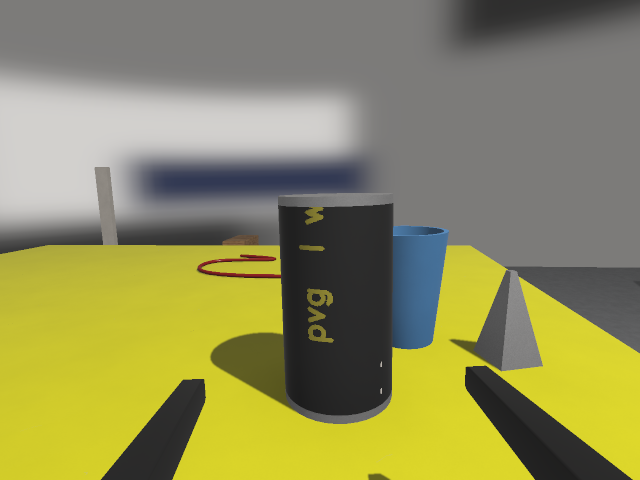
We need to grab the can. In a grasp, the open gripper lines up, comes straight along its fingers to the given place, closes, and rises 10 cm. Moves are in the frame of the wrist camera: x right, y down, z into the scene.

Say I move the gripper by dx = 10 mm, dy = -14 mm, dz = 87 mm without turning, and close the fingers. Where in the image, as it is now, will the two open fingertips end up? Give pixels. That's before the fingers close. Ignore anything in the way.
[269, 301] and [422, 296]

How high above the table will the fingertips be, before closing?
62 mm

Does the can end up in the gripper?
Yes

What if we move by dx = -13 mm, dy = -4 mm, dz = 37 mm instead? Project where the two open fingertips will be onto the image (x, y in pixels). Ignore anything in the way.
[202, 344] and [403, 336]

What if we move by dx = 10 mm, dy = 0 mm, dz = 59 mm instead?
[263, 340] and [439, 333]

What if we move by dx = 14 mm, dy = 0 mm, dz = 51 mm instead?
[269, 345] and [452, 337]
